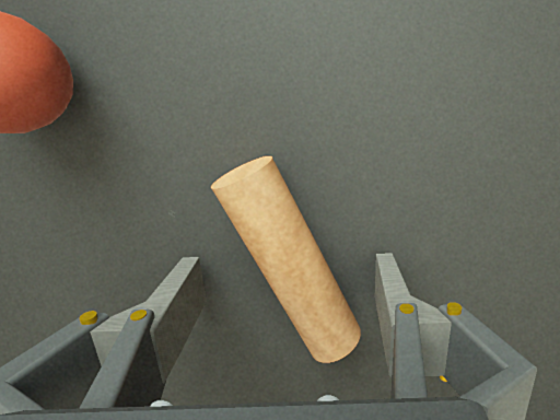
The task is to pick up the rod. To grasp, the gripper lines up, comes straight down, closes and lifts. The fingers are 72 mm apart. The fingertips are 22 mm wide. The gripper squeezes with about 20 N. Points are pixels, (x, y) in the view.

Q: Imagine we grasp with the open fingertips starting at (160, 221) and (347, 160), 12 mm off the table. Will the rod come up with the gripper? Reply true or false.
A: true
